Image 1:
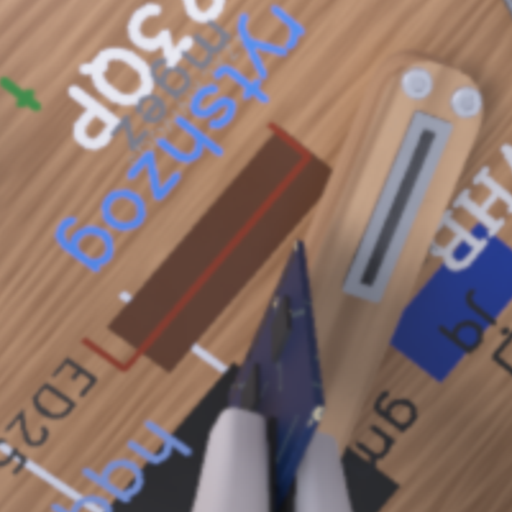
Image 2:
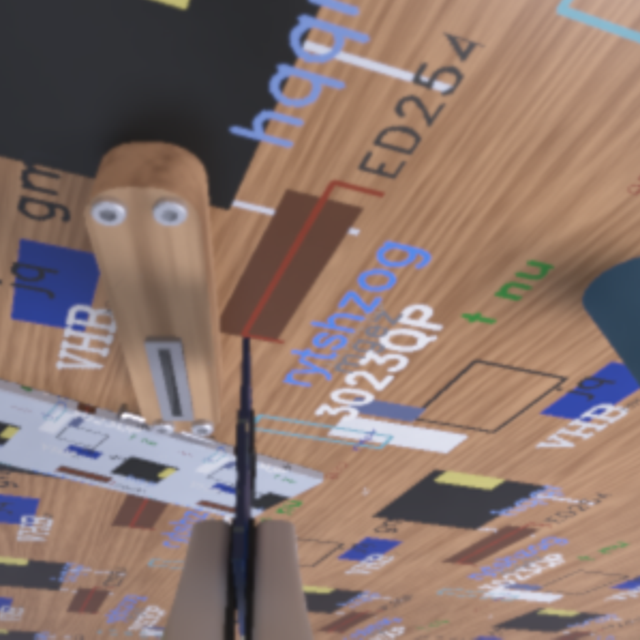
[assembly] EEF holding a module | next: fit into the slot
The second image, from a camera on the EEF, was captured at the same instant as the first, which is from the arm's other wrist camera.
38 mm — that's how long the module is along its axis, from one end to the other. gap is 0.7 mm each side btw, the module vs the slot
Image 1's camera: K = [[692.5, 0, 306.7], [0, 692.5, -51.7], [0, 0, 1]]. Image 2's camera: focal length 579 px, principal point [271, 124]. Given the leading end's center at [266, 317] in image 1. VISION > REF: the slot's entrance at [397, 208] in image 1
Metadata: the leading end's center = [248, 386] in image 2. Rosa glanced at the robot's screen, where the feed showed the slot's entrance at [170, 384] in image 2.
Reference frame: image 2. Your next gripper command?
Swing the module's back end 5.8° away from the camera, pivoting on its leading end. Shift the module 18 mm left and 26 mm away from the camera. Then slide it straight in.
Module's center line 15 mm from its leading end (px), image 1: [268, 379]
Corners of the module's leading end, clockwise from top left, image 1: [296, 238], [304, 241], [237, 393], [229, 391]
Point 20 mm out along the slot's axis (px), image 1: [425, 257]
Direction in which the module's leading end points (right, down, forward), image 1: [-0.08, -0.17, 0.98]
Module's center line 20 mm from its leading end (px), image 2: [245, 484]
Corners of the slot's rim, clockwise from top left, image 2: [157, 348], [169, 348], [182, 416], [172, 416]
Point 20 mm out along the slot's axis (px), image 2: [159, 469]
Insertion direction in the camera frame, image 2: [0.00, -0.63, 0.77]
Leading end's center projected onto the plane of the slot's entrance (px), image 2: [249, 335]
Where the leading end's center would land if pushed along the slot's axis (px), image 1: [262, 281]
